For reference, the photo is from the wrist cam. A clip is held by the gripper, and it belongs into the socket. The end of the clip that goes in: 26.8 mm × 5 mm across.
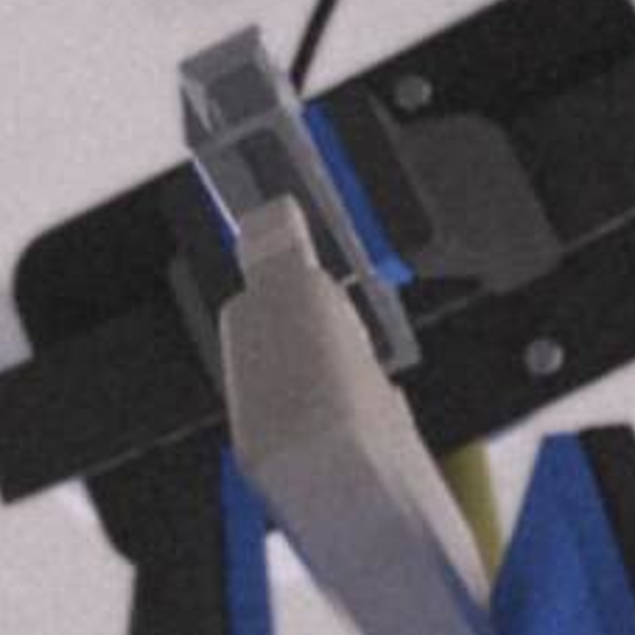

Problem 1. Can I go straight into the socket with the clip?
Yes. It's lined up and straight, so slide it straight in.
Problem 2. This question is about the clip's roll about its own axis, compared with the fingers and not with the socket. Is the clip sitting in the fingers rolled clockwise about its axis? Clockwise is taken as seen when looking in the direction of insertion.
no
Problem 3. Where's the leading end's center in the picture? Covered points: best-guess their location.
x=325, y=317
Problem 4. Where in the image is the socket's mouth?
x=309, y=260
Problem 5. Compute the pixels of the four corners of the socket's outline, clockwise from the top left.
x=209, y=153, x=272, y=121, x=399, y=355, x=342, y=383
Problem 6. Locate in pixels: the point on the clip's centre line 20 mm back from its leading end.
x=362, y=463
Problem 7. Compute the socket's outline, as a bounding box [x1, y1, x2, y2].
[209, 121, 399, 383]
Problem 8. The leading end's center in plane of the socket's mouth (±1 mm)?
no
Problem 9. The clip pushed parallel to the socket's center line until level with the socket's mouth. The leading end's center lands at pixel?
x=310, y=260
